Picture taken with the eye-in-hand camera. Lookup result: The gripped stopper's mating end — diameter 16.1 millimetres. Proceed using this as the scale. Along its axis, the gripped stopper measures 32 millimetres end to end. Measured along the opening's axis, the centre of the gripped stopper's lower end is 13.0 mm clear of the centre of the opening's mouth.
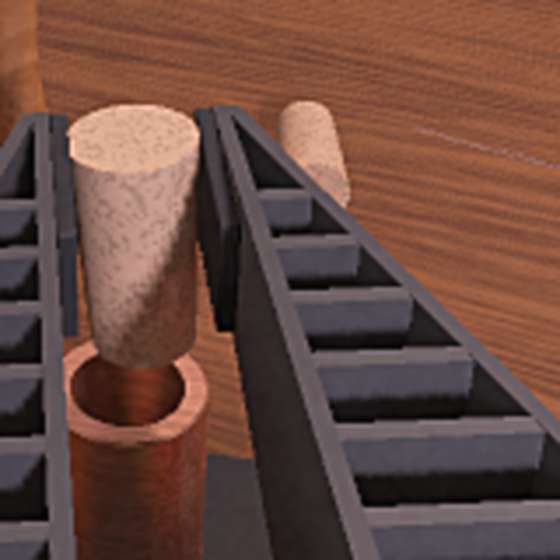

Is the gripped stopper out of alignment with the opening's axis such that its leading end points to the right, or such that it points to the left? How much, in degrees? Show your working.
Leading end at [143, 334]
30 mm back along its center line: [132, 150]
If it were straight, that would be at [145, 153]
The difference has a component of 13.1 px to the left
At about 7.8 px/mm, that's 13.1 / 7.8 = 1.7 mm
Its top leans asin(1.7 / 30) = 3° that way, so its leading end points to the right
Answer: right, 3°

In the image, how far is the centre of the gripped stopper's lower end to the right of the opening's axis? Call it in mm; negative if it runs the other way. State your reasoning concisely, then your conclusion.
Leading end at [143, 334], opening at [127, 386]
Gap along the axis ≈ 13.0 mm
Pushed straight in, it lands at [143, 404]
Its miss has a component of 15.6 px to the right
Scale that way ≈ 6.91 px/mm
Offset = 15.6 / 6.91 = 2.3 mm
Answer: 2.3

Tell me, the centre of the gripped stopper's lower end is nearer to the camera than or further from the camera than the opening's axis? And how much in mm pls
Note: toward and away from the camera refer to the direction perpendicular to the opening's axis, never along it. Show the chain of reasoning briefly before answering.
Leading end at [143, 334], opening at [127, 386]
Gap along the axis ≈ 13.0 mm
Pushed straight in, it lands at [143, 404]
Its miss has a component of 17.9 px nearer to the camera
Scale that way ≈ 4.72 px/mm
Offset = 17.9 / 4.72 = 3.8 mm
Answer: nearer, 3.8 mm

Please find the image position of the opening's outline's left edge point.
[69, 385]

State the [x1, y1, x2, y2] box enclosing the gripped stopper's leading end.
[91, 302, 196, 368]

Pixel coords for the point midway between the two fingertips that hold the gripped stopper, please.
[130, 159]

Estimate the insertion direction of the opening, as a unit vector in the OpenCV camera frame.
[0.02, 0.85, 0.52]

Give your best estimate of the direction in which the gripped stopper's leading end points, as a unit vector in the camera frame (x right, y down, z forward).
[0.08, 0.86, 0.50]
